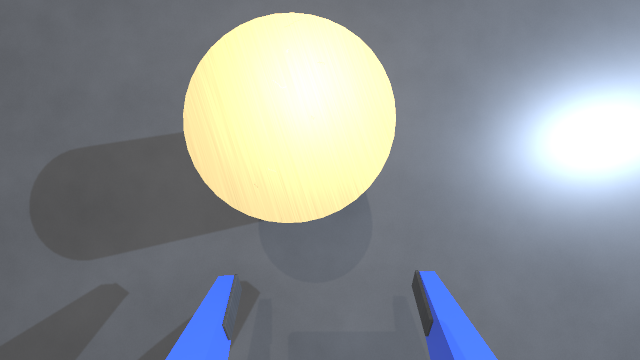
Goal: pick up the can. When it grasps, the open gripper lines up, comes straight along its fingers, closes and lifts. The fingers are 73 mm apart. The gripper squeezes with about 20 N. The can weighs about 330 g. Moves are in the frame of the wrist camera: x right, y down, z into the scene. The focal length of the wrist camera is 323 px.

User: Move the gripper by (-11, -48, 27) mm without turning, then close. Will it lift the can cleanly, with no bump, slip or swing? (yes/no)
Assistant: yes

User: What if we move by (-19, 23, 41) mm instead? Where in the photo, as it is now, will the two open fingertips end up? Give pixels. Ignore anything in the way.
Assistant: (224, 299) and (357, 297)

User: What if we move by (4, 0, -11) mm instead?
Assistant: (244, 290) and (432, 286)

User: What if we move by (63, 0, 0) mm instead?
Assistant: (388, 281) and (562, 277)

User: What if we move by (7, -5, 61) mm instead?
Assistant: (276, 242) and (395, 239)

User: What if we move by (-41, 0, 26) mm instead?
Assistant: (172, 265) and (316, 262)

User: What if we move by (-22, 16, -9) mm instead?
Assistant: (179, 329) and (364, 326)

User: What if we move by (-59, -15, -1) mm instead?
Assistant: (98, 246) and (271, 242)

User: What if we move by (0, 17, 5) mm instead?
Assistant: (243, 317) and (409, 313)
